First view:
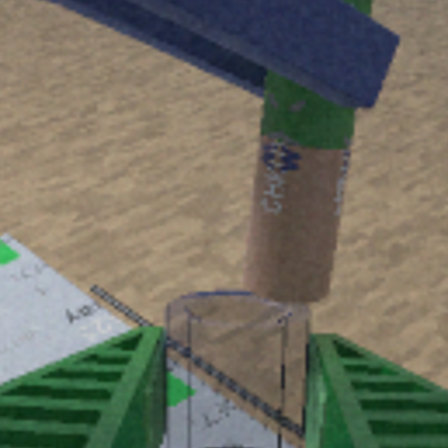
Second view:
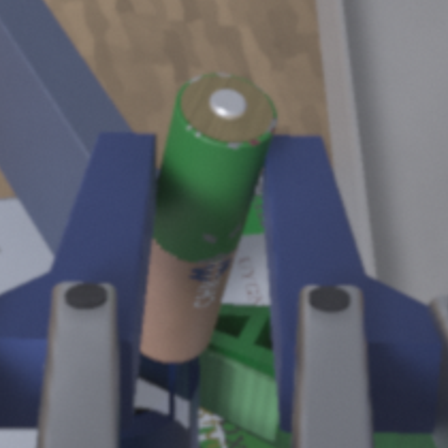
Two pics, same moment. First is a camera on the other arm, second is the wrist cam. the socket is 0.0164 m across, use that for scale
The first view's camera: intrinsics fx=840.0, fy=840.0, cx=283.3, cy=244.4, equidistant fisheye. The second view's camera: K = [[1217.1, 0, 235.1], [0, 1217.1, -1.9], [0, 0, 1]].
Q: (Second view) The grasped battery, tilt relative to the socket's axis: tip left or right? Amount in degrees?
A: left, 10 degrees
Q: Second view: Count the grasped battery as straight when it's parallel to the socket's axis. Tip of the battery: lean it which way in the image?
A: Right
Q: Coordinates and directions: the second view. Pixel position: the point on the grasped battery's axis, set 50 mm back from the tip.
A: (227, 107)
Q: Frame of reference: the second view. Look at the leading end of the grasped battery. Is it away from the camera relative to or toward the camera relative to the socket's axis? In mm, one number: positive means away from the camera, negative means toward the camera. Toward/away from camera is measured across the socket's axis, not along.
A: 4.4
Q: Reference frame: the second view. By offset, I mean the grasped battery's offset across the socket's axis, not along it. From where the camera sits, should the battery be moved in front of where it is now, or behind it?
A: in front
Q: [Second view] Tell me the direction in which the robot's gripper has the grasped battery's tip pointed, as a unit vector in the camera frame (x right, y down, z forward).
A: [-0.19, 0.76, 0.62]
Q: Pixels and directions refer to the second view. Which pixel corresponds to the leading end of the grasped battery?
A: (168, 325)
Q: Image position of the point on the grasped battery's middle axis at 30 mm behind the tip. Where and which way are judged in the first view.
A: (310, 105)
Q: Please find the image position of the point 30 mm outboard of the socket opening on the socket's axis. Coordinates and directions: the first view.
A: (244, 128)
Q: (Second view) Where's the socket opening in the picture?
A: (124, 368)
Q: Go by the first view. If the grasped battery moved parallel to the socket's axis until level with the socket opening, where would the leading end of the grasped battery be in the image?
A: (284, 316)
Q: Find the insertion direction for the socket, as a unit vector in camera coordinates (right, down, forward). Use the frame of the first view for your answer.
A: [-0.04, 0.98, 0.19]
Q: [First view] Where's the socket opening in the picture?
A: (238, 308)
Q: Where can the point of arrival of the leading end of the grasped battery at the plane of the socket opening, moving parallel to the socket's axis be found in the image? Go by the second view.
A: (168, 342)
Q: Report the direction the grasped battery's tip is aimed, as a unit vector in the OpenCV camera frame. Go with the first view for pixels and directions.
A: [-0.12, 0.94, 0.33]
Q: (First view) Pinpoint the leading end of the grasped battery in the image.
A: (285, 287)
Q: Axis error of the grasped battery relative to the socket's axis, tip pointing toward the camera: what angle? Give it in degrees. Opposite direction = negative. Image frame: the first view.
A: -9
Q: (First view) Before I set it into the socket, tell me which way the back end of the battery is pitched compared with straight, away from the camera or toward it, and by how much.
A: Toward the camera by 9°
